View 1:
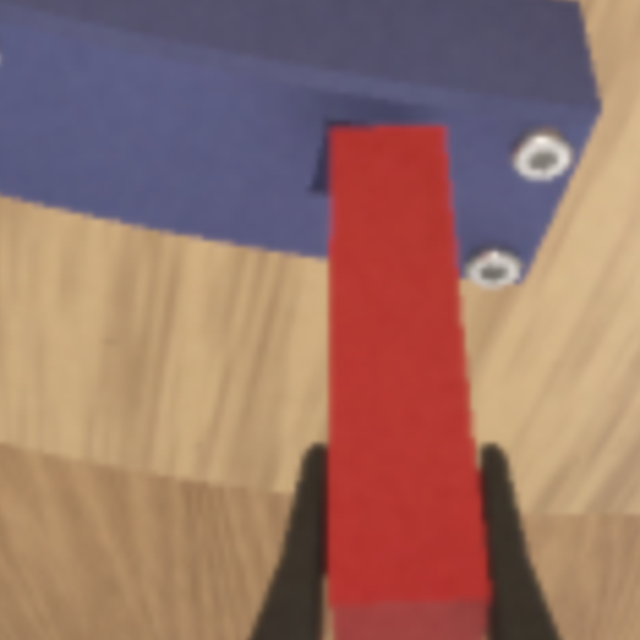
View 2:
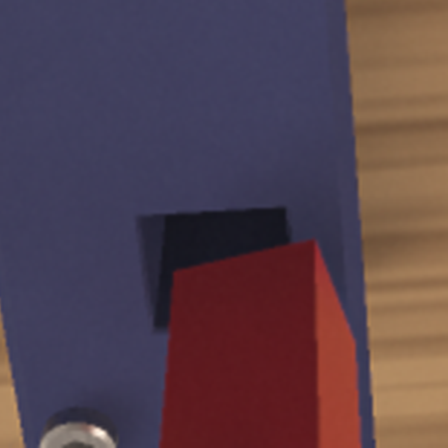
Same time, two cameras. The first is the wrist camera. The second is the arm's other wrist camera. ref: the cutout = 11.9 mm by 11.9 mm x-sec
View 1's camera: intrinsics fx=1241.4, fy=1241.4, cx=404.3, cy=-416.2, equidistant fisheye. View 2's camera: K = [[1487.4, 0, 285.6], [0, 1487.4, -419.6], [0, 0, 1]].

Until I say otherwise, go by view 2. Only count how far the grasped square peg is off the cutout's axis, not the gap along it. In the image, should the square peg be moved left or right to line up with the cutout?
Left

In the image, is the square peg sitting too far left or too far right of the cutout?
Right

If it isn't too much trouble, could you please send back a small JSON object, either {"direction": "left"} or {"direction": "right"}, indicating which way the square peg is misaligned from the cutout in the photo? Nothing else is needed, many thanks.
{"direction": "right"}

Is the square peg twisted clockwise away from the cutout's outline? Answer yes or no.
No

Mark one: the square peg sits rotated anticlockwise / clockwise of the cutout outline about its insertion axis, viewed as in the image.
anticlockwise

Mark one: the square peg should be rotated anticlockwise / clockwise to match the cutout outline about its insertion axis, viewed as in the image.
clockwise
